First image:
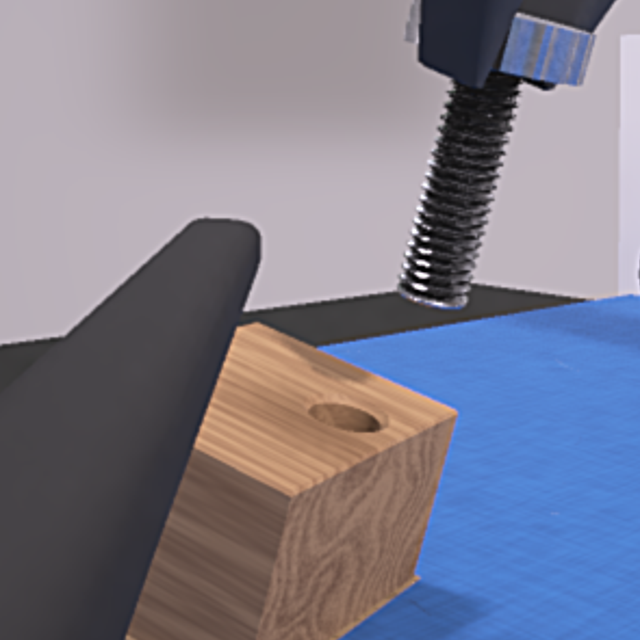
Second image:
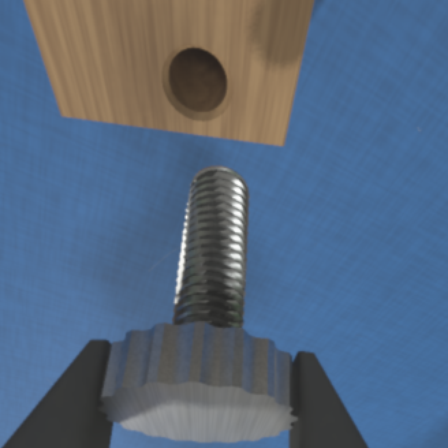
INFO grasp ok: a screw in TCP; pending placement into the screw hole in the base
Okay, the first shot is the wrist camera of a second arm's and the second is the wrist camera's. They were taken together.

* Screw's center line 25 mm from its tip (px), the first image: (453, 209)
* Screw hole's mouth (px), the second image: (197, 85)
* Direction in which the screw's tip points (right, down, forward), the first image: [-0.25, 0.95, 0.18]
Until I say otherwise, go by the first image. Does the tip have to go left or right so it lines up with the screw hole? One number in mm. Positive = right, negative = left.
-14
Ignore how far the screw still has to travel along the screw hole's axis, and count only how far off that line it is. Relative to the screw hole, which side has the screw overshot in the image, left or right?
Right
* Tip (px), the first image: (430, 297)
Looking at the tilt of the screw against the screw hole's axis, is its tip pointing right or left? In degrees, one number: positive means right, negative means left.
0
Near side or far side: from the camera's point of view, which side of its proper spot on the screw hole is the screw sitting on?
Far side
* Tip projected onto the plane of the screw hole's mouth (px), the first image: (398, 418)
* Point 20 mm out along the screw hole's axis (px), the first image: (363, 344)
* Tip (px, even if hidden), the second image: (220, 190)
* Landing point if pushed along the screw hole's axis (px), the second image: (226, 121)
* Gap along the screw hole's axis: 36 mm
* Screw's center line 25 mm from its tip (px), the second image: (214, 249)
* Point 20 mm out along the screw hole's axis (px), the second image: (192, 123)
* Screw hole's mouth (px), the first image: (346, 412)
